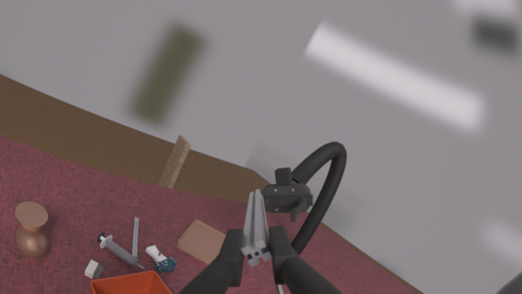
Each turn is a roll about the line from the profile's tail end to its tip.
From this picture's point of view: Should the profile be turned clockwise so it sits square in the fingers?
yes

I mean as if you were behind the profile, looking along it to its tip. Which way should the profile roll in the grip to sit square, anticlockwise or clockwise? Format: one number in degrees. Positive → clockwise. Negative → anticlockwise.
+22
